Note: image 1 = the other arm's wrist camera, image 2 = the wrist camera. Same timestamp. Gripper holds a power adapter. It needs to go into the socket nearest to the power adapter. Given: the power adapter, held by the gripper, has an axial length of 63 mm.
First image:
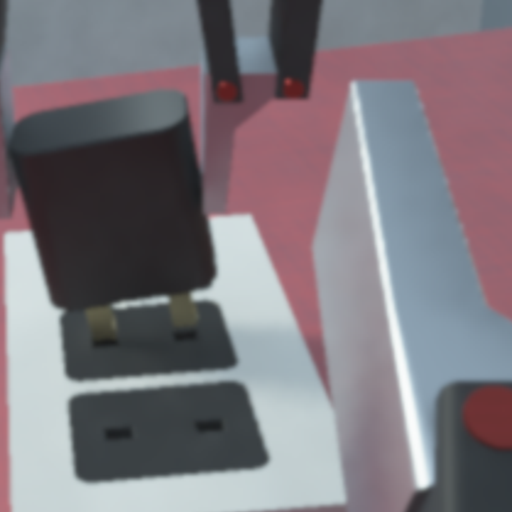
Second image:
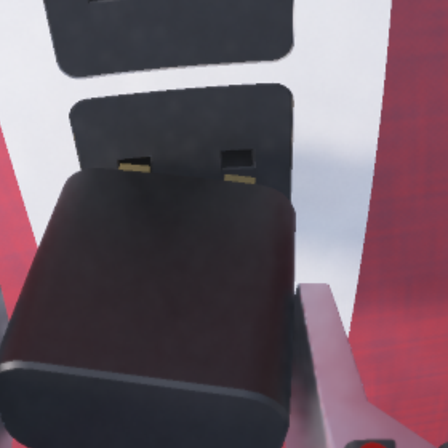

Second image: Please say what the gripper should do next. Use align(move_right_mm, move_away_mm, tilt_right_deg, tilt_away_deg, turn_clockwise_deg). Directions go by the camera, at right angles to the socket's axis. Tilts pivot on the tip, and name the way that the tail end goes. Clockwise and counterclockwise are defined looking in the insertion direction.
align(0.1, -0.9, 9, 0, -7)

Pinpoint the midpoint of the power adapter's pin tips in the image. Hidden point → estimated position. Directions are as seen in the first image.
(145,329)

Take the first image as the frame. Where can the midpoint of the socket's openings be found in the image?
(145,338)

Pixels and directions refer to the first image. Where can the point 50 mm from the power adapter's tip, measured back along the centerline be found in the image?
(107,164)

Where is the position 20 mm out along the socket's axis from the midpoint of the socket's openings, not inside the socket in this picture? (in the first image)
(143,274)

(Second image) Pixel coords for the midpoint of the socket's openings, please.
(186,163)

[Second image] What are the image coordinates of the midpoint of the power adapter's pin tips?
(187,176)

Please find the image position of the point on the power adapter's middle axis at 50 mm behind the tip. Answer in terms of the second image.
(148,363)

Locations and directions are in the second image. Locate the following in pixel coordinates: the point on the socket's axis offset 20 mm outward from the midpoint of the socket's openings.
(190,222)

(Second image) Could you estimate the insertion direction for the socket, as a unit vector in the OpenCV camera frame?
[0.00, -0.80, 0.61]

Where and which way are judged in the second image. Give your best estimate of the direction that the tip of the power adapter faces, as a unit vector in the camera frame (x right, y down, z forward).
[0.16, -0.80, 0.58]

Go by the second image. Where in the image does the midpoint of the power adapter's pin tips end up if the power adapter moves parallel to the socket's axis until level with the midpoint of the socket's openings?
(186,166)

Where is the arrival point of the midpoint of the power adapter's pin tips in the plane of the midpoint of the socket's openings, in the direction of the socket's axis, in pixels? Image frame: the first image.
(145,340)

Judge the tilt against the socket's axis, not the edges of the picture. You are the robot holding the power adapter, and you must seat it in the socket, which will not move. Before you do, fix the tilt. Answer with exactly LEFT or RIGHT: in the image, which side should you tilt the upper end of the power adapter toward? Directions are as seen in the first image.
RIGHT
